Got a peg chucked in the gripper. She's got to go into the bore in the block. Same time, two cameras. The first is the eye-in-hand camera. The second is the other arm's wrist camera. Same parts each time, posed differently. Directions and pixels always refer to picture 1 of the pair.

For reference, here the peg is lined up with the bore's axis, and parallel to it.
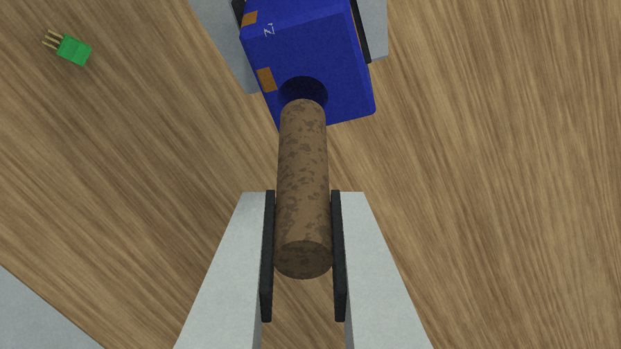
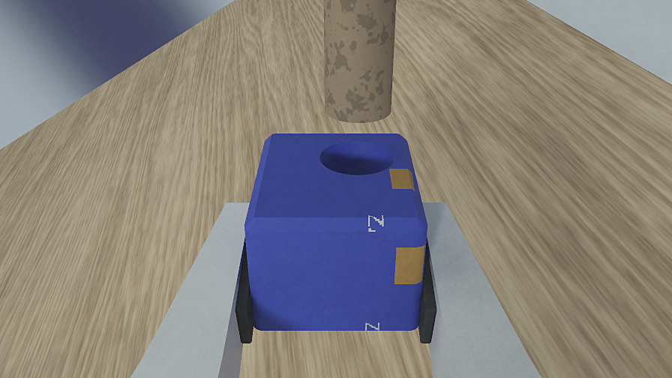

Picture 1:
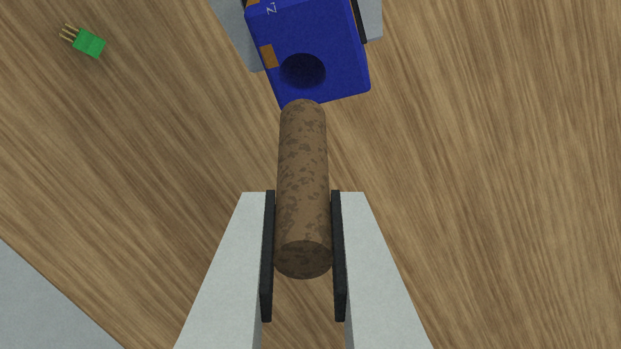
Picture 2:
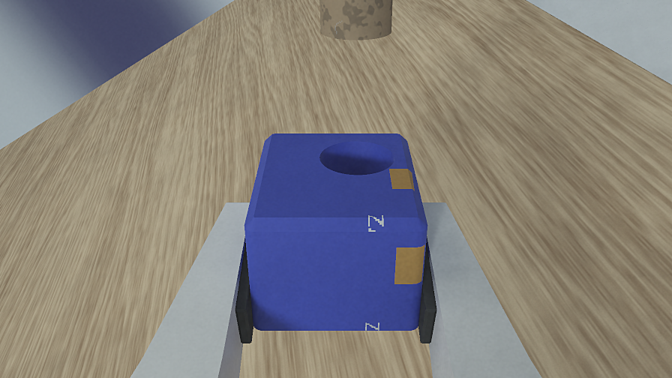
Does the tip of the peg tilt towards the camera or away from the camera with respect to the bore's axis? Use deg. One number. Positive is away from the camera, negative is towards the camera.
-1
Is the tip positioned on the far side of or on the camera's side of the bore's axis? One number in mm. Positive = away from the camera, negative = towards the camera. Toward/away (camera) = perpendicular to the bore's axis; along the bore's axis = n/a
0
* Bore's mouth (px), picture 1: [302, 74]

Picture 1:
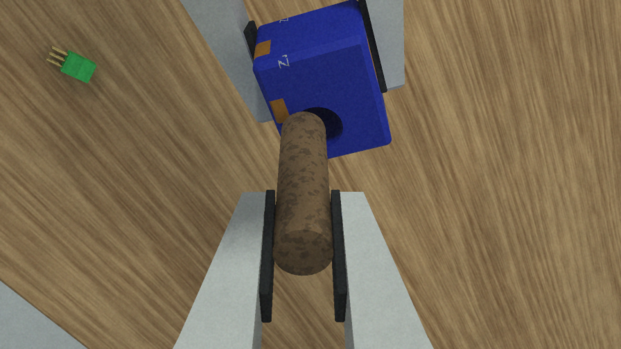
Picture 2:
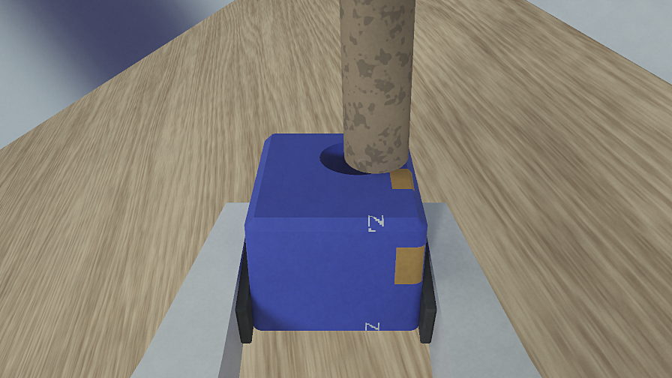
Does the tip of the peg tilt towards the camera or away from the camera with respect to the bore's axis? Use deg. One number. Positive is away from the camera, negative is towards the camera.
+7
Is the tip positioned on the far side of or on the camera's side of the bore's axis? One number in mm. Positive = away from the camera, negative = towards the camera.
0
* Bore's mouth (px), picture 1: [316, 128]
